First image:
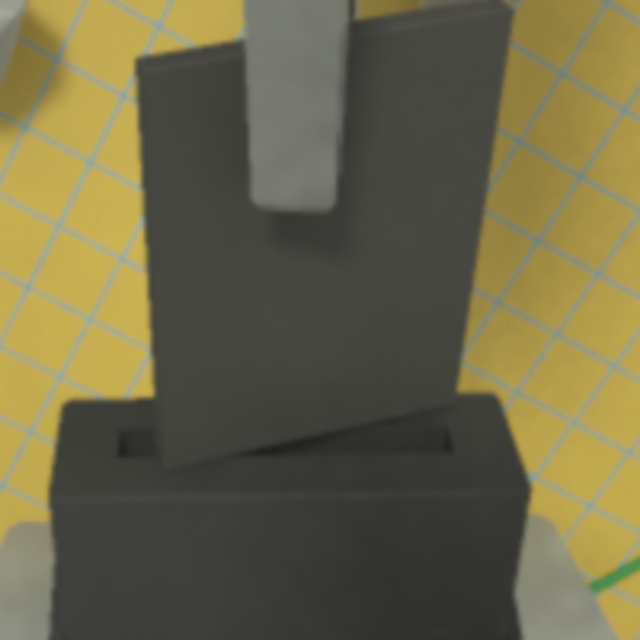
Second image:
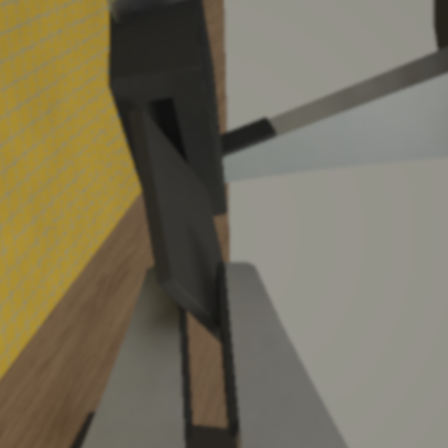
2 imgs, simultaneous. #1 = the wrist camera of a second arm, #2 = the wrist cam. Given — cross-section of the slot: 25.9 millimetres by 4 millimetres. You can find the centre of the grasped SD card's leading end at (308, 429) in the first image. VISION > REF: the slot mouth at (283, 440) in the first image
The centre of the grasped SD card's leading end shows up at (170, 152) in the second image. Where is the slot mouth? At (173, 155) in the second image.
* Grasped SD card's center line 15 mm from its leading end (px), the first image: (316, 266)
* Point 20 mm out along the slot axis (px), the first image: (289, 201)
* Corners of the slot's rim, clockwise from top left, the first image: (119, 429), (446, 423), (454, 452), (117, 458)
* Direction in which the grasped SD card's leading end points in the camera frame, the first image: [0.04, 0.73, 0.68]
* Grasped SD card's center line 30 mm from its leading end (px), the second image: (202, 307)
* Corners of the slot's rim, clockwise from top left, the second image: (146, 101), (172, 97), (197, 202), (175, 205)
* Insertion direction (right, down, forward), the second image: [-0.04, -0.80, 0.59]
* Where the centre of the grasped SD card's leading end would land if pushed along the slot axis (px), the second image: (170, 148)
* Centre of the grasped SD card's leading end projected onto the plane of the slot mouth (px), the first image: (307, 438)
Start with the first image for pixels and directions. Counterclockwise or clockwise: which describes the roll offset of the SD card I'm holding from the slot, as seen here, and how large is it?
Counterclockwise, 17°.
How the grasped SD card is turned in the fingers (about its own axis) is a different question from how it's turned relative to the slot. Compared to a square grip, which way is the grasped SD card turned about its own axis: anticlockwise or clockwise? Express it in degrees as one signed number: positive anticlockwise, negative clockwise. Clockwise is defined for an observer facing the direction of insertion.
27
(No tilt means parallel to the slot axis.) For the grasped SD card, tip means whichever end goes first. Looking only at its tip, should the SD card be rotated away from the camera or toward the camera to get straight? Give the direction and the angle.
Toward the camera, 7°
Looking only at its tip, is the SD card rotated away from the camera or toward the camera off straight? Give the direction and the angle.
Away from the camera, 7°
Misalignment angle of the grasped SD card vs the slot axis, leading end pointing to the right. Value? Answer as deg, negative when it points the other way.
0
